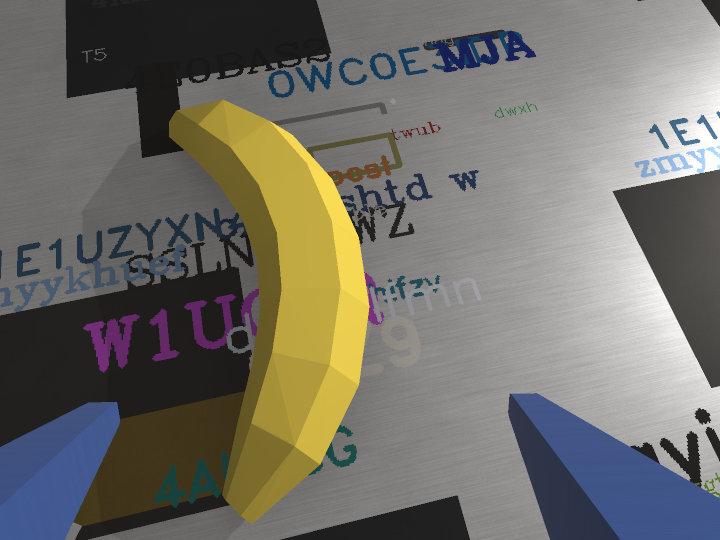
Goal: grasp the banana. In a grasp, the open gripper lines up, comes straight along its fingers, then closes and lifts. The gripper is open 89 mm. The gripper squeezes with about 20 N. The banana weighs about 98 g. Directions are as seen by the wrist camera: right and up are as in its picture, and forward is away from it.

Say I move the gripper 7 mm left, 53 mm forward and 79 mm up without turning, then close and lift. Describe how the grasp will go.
The fingers miss it, and close on air.

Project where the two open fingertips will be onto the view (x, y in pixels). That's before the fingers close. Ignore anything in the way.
(165, 122) and (444, 118)

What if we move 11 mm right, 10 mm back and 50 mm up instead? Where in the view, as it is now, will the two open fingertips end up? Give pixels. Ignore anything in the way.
(149, 185) and (571, 178)

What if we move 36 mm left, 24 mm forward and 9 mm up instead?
(22, 358) and (353, 351)
